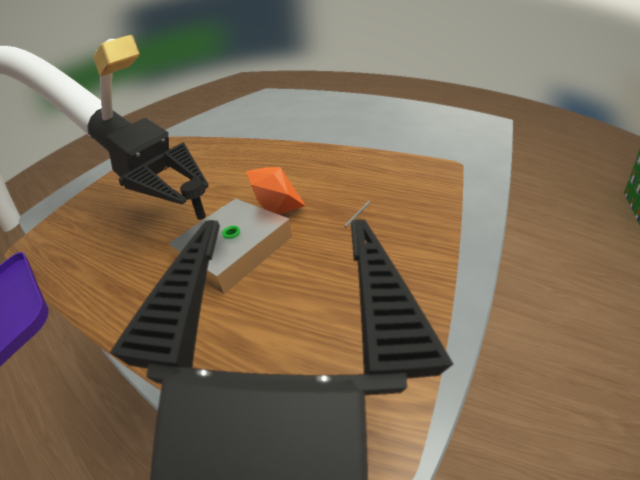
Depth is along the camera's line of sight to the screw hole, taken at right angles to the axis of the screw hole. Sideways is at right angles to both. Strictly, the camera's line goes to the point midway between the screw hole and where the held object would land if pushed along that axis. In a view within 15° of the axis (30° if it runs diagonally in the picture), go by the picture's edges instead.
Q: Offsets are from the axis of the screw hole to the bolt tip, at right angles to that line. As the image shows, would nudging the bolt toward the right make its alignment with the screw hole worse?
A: No

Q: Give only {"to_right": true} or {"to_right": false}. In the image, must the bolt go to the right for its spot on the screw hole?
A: {"to_right": true}

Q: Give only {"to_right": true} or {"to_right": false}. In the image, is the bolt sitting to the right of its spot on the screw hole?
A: {"to_right": false}

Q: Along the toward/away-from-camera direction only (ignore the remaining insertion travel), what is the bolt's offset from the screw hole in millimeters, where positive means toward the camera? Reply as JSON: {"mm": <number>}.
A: {"mm": -38}
